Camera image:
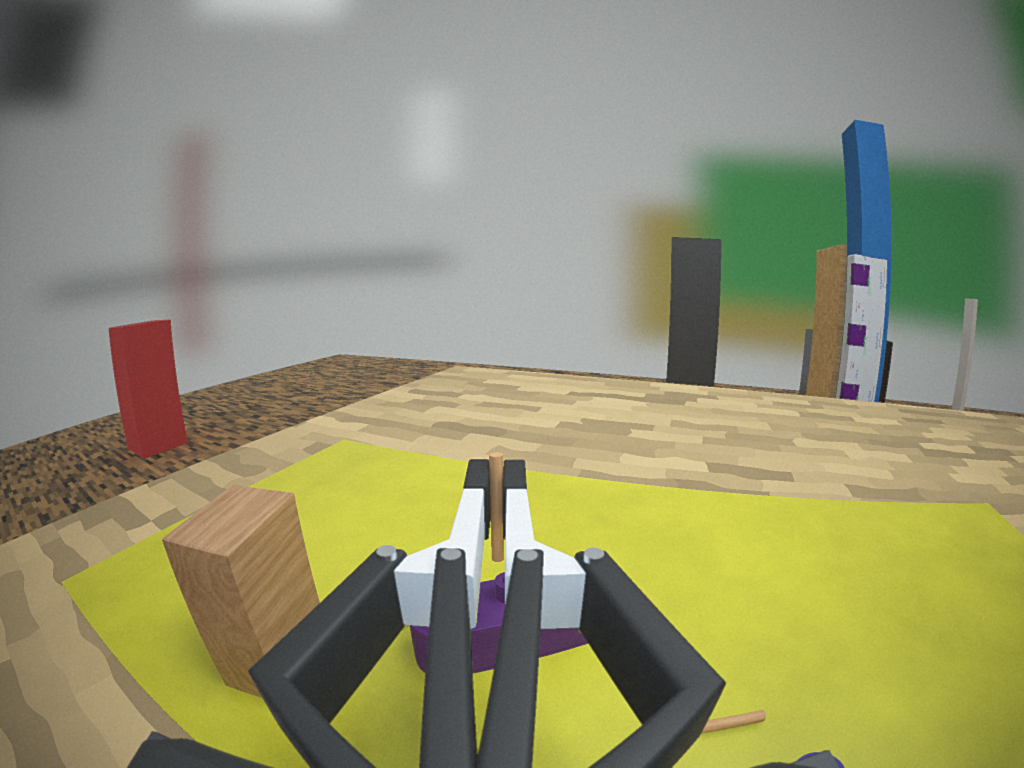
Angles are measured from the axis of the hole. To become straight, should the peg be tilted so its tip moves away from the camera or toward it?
It should be tilted so its tip moves away from the camera.
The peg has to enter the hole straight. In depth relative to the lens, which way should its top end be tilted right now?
Toward the lens
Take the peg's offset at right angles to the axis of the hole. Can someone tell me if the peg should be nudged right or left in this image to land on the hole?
It should be nudged right.
